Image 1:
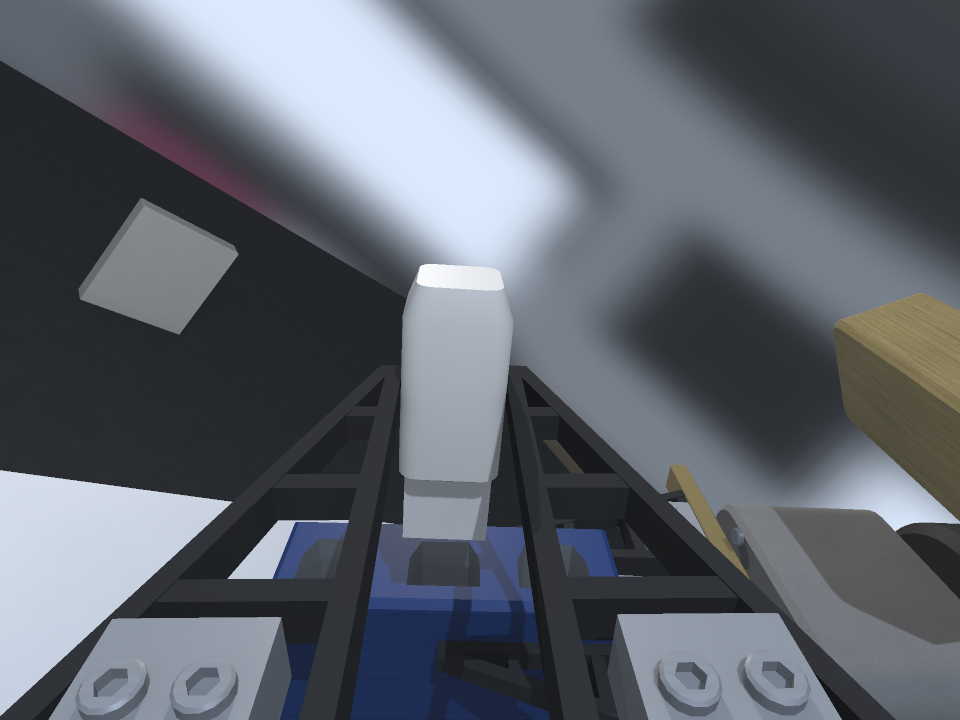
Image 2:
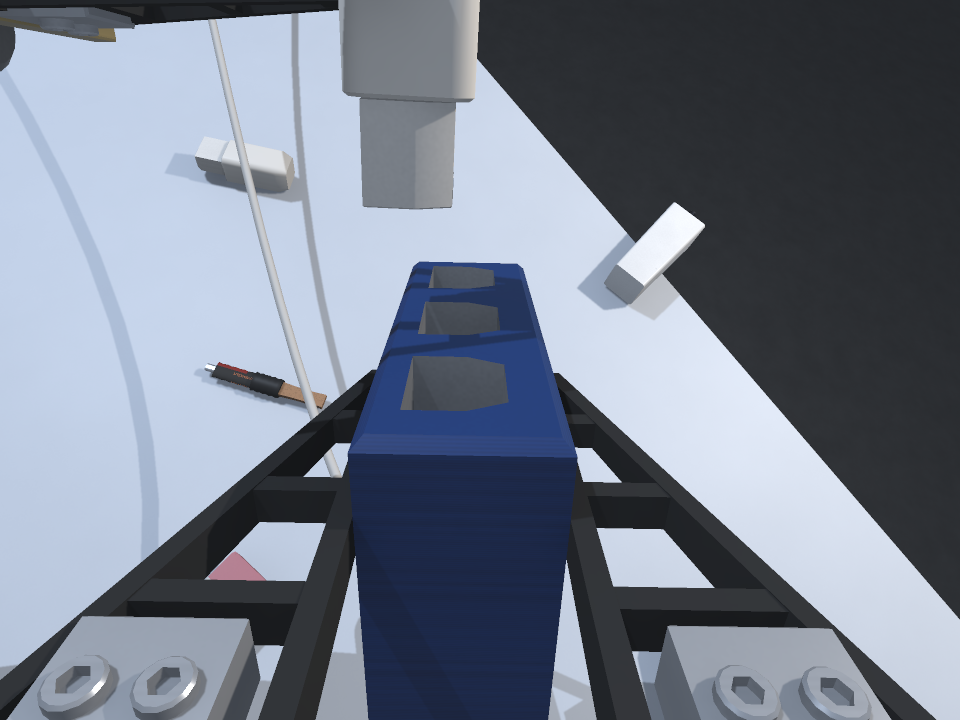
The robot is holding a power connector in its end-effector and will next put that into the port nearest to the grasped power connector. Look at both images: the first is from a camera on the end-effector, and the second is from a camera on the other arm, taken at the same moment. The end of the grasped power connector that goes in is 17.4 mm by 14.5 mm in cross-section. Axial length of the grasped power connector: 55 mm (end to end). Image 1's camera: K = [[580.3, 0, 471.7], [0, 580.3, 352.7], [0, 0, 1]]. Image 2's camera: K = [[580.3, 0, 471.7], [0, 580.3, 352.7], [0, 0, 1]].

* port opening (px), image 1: (444, 562)
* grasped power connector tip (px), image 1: (444, 517)
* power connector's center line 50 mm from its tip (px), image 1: (458, 302)
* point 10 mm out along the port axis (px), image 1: (445, 531)
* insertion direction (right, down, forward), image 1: [-0.03, 0.91, 0.42]
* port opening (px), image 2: (460, 317)
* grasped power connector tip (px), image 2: (411, 198)
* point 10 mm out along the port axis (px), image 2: (461, 266)
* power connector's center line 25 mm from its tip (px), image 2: (412, 37)
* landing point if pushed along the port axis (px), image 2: (413, 316)
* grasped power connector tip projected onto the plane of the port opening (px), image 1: (443, 590)

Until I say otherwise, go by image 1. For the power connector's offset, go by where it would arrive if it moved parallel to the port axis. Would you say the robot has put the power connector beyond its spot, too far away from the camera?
No

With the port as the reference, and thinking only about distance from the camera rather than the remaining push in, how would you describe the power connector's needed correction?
Further from the camera

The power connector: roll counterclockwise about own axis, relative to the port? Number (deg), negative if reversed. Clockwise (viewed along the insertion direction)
1.4

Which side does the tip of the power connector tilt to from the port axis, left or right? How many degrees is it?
left, 2.2°

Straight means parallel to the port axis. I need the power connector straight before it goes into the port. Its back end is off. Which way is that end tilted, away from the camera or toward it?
Away from the camera.

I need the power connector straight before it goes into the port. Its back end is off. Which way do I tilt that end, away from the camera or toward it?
Toward the camera.
